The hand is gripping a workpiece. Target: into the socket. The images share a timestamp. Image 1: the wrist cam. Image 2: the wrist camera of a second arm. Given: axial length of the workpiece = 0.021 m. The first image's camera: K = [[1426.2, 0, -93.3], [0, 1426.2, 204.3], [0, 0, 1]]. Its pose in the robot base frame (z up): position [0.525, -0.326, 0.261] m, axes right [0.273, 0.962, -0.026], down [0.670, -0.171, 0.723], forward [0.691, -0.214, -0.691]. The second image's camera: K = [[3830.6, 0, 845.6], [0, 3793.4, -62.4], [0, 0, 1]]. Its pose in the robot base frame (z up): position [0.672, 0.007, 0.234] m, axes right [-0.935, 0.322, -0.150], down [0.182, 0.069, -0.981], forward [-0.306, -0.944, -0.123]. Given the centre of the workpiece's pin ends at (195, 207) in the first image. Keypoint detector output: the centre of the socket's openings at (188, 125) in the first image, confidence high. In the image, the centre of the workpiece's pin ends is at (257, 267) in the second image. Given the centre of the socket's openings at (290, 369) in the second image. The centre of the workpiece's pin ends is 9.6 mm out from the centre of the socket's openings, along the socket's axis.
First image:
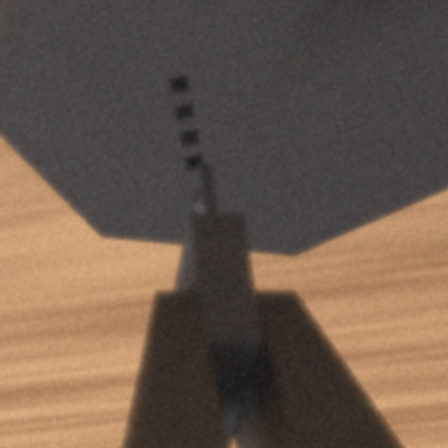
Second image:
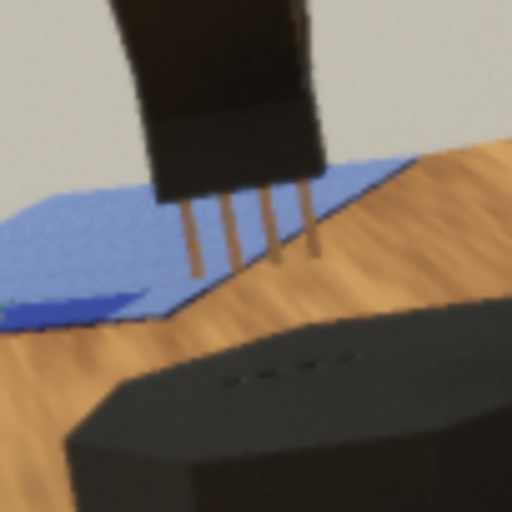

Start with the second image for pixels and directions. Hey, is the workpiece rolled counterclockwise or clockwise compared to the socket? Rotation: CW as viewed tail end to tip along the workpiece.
Clockwise
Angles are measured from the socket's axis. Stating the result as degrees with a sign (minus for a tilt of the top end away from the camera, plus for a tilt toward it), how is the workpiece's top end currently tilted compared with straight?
-2°
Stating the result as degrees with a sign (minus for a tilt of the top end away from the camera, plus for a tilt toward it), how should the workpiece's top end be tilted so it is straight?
+2°
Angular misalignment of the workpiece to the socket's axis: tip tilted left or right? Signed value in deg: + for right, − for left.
0
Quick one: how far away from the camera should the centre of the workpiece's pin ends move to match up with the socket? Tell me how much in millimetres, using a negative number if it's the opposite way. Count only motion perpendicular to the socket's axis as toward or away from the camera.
-0.4
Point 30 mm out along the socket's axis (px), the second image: (232, 43)
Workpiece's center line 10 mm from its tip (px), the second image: (237, 158)
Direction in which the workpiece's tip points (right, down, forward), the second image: [0.16, 0.98, 0.10]
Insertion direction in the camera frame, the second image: [0.15, 0.98, 0.12]
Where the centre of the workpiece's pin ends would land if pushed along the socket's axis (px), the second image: (275, 371)
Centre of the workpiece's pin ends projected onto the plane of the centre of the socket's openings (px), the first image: (184, 135)
